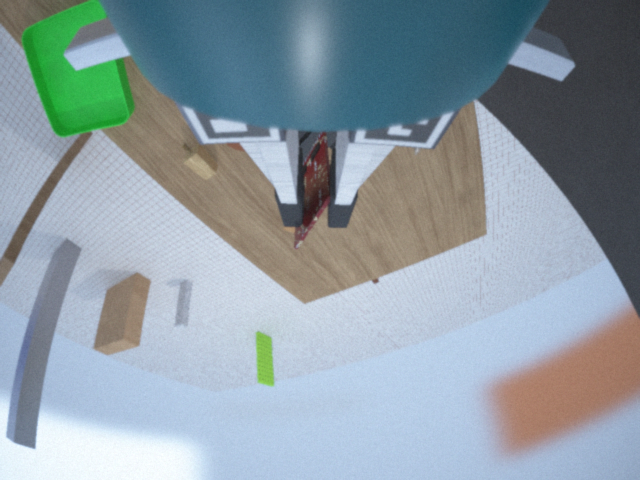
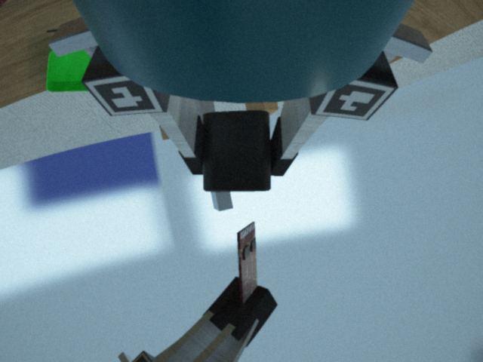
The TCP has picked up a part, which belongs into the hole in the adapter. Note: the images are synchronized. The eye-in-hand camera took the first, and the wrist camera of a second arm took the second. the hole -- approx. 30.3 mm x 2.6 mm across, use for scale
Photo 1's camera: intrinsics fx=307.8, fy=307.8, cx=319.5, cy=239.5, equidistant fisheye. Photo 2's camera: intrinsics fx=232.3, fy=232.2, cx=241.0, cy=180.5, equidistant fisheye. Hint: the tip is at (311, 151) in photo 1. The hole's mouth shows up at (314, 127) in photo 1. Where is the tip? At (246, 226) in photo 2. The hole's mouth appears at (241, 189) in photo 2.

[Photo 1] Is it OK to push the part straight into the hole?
No. Turn the part 13 deg clockwise, as seen from its rear end. Move the part 1.0 mm to the right and 4.9 mm toward the viewer. Then guide it straight in.
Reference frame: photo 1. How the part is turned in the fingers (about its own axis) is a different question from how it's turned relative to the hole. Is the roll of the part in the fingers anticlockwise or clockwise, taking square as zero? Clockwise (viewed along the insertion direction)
Clockwise
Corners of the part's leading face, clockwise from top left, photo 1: (323, 128), (325, 129), (300, 172), (297, 171)
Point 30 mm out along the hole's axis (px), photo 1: (313, 150)
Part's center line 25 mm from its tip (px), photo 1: (311, 176)
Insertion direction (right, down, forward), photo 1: [0.00, -0.68, 0.73]
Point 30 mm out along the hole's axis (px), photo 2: (242, 243)
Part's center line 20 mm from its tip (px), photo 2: (248, 259)
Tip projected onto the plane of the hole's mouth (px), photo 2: (246, 188)
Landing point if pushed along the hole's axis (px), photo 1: (312, 135)
